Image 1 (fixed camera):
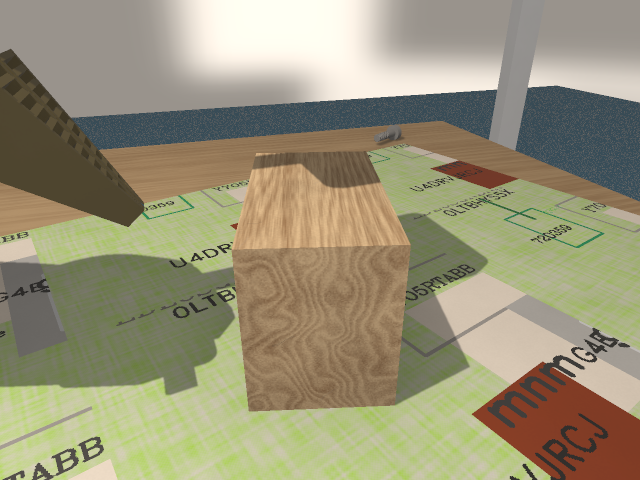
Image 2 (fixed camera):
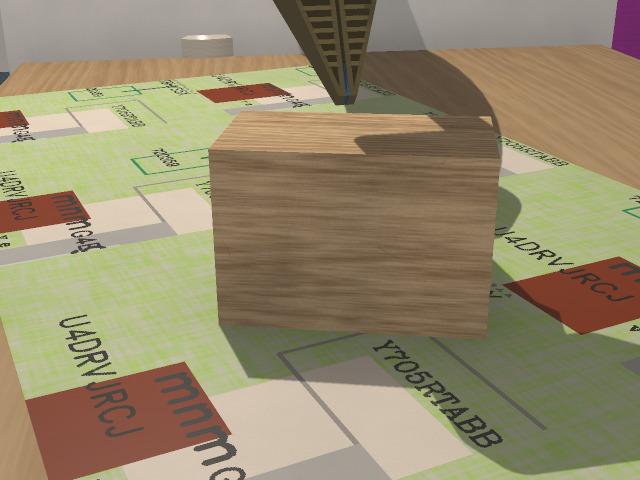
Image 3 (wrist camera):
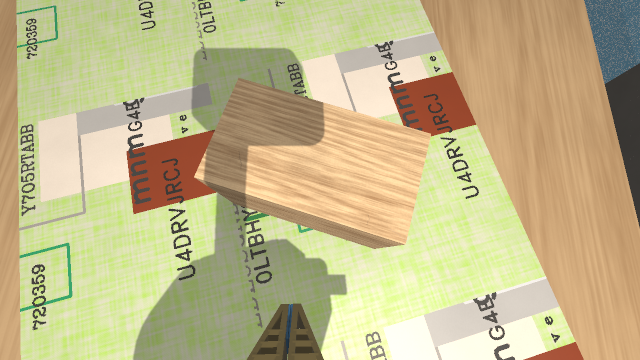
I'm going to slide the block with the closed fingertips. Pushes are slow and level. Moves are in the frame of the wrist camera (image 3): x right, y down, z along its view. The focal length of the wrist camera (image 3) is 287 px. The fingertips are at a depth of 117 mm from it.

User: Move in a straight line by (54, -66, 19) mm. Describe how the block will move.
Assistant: It slides, and turns counterclockwise by about 40° (seen from above).

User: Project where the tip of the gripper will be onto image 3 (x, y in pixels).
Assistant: (409, 153)

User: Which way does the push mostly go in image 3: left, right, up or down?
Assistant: up

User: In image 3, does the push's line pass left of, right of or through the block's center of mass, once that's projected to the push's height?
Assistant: Right of it

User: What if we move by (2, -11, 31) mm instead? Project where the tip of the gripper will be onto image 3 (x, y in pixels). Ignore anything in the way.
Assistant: (302, 262)
